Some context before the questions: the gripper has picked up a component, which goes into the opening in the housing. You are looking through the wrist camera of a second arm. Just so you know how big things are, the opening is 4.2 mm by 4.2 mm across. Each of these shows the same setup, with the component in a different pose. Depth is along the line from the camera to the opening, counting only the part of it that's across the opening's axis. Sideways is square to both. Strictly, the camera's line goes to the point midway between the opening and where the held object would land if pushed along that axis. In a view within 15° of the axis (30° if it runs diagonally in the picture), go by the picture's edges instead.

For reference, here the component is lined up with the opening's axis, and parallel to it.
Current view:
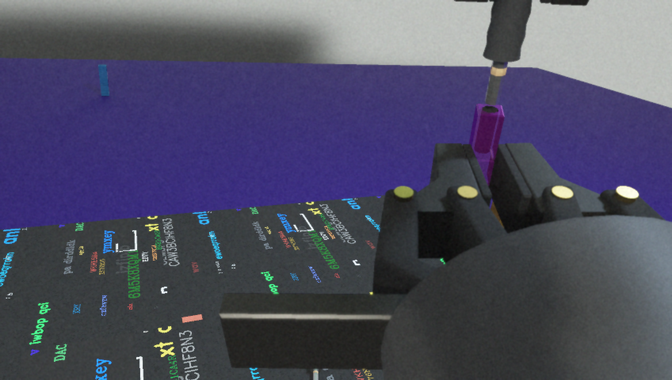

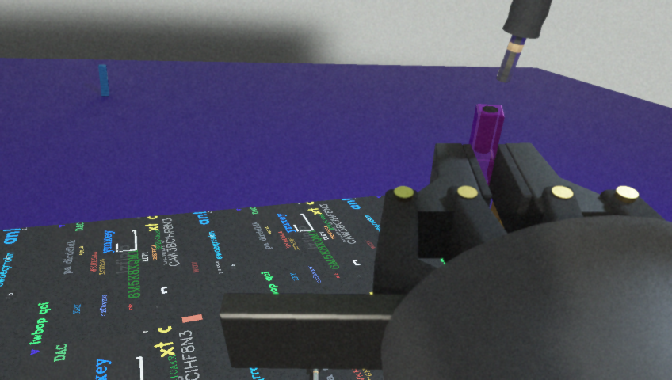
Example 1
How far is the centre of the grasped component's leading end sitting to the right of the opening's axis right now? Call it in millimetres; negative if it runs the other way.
1.6
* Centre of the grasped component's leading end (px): (502, 79)
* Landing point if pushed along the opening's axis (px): (497, 105)
